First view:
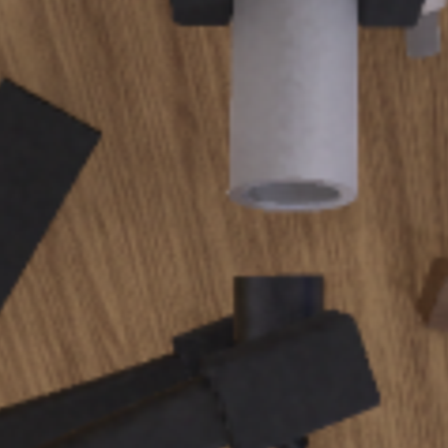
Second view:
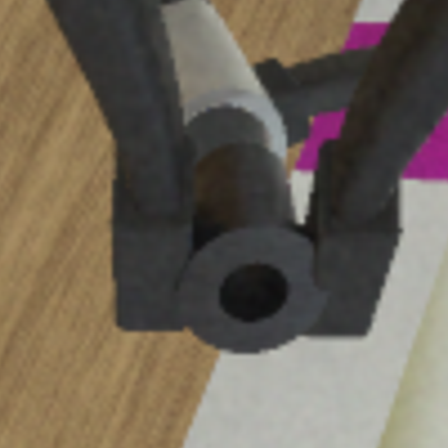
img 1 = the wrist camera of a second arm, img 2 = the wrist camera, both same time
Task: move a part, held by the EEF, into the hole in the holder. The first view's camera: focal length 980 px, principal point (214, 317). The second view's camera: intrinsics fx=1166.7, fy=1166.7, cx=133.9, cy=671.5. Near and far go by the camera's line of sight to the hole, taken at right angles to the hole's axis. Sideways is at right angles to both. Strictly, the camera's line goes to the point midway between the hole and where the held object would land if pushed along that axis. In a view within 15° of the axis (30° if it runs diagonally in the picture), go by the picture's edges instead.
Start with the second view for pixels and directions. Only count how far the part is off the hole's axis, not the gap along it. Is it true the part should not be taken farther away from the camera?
No
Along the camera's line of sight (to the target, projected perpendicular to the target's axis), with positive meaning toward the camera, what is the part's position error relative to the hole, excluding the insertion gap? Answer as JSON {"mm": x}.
{"mm": 2}
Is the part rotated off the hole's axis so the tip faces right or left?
Right
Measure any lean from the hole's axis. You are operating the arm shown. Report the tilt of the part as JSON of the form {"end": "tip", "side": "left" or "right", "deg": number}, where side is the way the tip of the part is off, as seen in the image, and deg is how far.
{"end": "tip", "side": "right", "deg": 10}
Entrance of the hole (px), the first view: (292, 196)
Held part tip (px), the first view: (278, 275)
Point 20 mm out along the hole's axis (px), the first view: (290, 352)
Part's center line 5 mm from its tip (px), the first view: (279, 315)
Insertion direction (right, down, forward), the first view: [0.02, -0.99, 0.14]
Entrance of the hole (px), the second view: (219, 158)
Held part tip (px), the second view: (237, 191)
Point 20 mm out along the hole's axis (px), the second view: (265, 250)
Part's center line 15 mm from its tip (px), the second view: (250, 276)
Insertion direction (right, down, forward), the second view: [-0.20, -0.76, 0.62]
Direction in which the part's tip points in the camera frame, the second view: [-0.04, -0.82, 0.57]
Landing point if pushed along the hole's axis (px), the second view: (214, 146)
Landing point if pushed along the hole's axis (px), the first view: (279, 196)
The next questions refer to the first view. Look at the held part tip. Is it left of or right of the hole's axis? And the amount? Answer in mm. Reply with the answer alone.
Left, 2 mm
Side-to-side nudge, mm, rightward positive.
2 mm
